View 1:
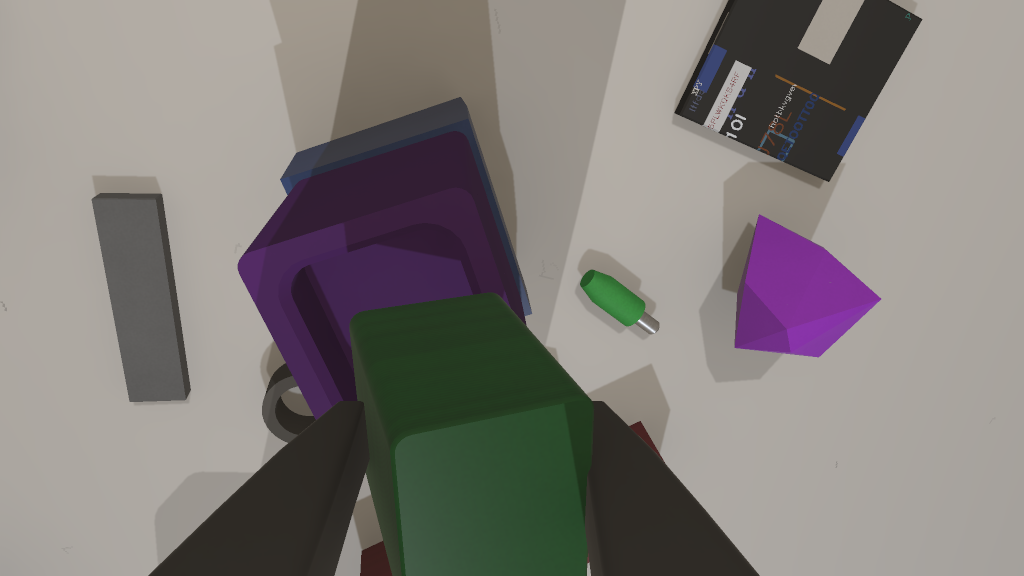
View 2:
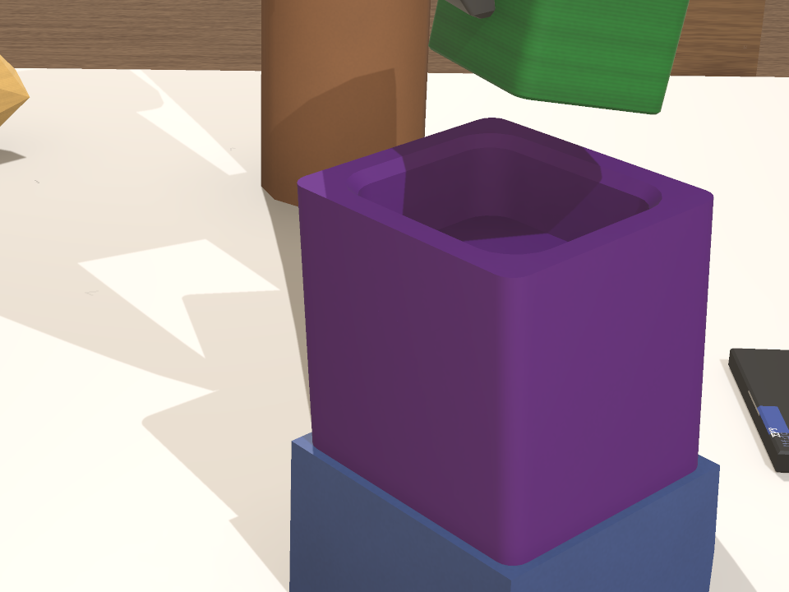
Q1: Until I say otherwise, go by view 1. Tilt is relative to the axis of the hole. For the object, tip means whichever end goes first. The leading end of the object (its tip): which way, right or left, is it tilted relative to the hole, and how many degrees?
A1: Left, 15°

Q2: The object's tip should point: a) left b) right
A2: b

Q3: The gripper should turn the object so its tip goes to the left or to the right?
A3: So the tip goes to the right.

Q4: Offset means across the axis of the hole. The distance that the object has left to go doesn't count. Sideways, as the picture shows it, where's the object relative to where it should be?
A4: Too far right

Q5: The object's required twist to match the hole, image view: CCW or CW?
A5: CCW

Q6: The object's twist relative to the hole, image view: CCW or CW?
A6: CW

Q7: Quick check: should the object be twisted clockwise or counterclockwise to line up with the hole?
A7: counterclockwise

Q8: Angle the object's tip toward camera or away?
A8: toward
